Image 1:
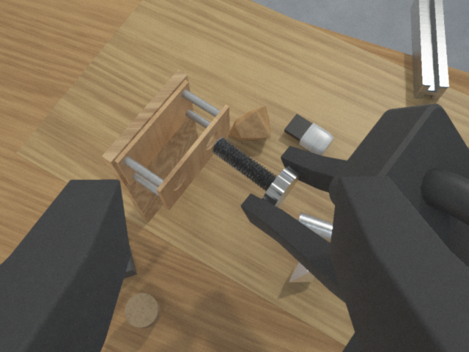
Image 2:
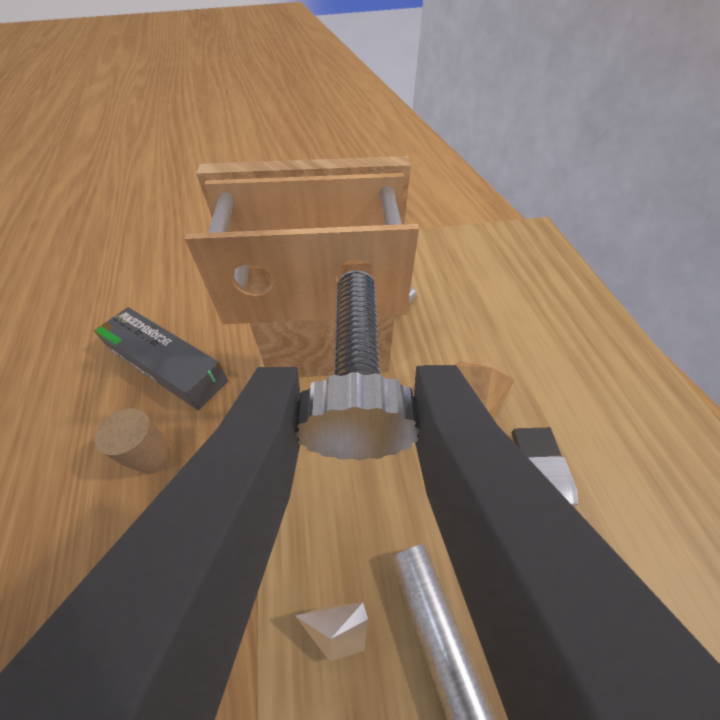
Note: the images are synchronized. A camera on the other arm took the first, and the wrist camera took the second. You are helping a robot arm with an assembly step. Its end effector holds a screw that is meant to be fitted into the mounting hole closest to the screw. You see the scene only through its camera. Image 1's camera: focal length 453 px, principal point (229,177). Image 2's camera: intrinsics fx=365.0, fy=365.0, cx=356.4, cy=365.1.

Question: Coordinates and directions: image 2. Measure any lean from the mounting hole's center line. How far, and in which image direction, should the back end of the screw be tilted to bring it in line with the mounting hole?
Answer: 3° to the right
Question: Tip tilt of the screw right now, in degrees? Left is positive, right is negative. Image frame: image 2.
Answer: -3°
